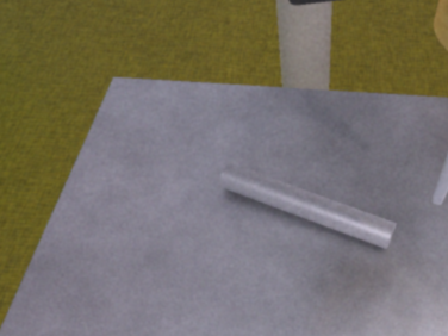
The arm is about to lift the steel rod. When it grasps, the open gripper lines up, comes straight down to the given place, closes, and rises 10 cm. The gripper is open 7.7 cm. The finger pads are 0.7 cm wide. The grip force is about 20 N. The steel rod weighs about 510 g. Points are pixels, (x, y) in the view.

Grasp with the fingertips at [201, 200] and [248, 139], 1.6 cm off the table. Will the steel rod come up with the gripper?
No.
